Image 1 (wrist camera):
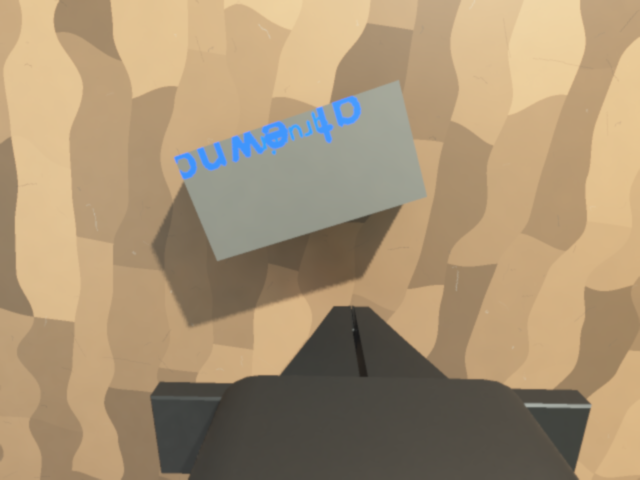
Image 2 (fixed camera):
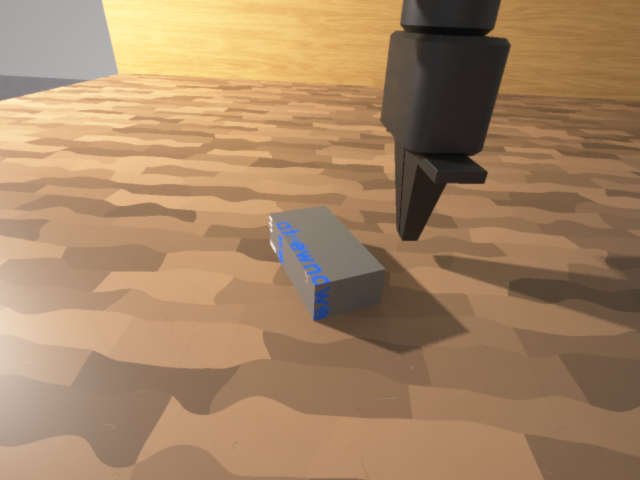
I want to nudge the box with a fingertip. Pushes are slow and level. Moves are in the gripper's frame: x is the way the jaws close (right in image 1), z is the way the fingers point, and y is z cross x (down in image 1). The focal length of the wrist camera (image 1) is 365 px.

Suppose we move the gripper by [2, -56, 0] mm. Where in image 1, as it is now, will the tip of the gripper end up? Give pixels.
[361, 175]

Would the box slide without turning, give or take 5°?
No

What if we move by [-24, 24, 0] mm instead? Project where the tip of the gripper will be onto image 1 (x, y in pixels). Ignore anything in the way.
[290, 367]
